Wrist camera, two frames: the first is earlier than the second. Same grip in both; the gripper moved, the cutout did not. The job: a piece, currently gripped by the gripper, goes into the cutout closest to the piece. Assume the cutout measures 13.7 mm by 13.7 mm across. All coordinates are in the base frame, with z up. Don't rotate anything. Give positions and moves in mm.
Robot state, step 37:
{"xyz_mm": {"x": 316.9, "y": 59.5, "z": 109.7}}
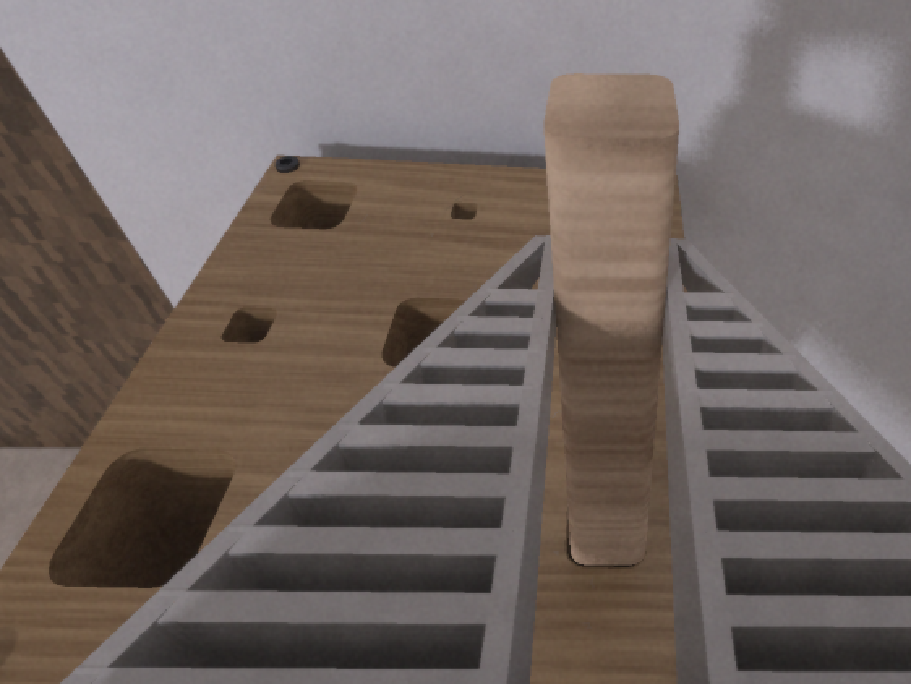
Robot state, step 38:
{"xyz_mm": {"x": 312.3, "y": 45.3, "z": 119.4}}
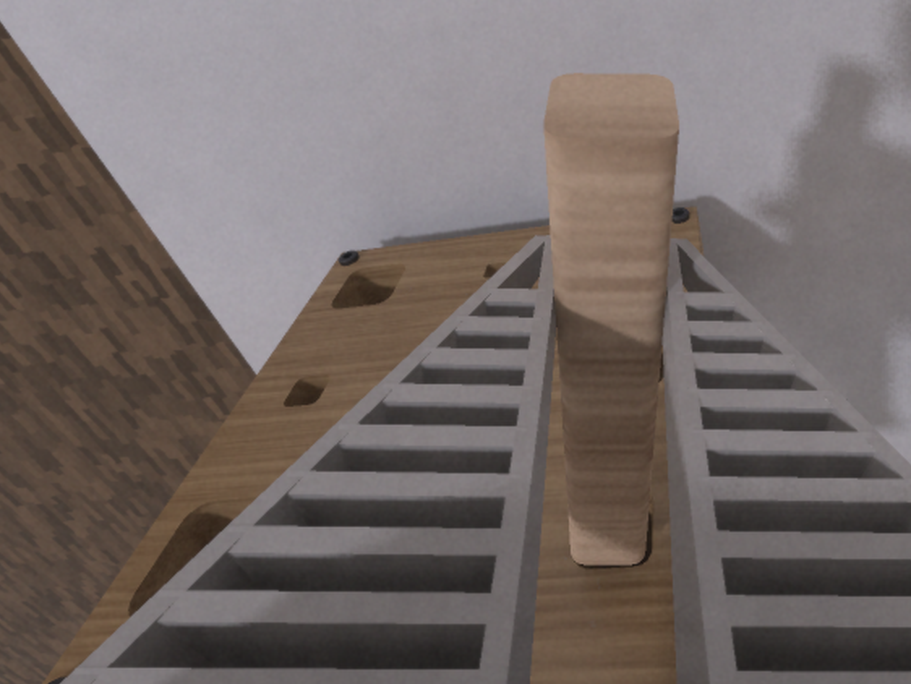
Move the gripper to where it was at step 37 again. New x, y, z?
{"x": 316.9, "y": 59.5, "z": 109.7}
